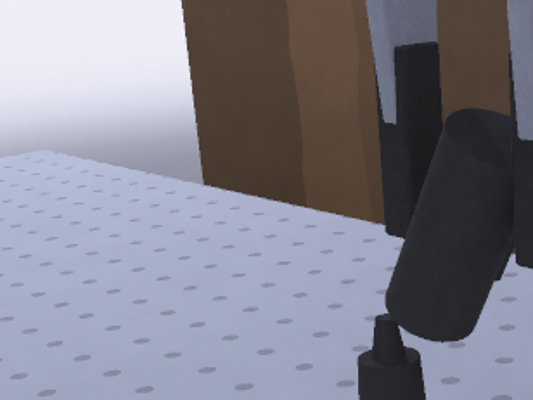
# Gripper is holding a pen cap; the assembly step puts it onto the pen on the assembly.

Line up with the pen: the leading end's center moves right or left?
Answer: Left
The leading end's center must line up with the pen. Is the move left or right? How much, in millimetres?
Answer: 9 mm left
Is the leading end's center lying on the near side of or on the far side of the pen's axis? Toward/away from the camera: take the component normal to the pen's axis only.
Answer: Near side
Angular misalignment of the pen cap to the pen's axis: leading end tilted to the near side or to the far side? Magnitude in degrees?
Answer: 23 degrees to the far side
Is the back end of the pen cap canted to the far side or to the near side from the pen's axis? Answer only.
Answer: Near side
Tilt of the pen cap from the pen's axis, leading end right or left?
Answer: Left
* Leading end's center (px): [430, 310]
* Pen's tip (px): [385, 316]
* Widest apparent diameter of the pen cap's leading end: 95 px
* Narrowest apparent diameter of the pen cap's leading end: 58 px
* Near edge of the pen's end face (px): [385, 320]
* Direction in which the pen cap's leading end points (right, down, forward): [-0.26, 0.75, 0.61]
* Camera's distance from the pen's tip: 24.3 cm
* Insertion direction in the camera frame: [0.08, 0.96, 0.28]
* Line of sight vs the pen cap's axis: 52 degrees
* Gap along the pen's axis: 5 mm
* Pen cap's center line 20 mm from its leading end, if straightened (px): [422, 206]
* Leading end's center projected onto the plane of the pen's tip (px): [431, 334]
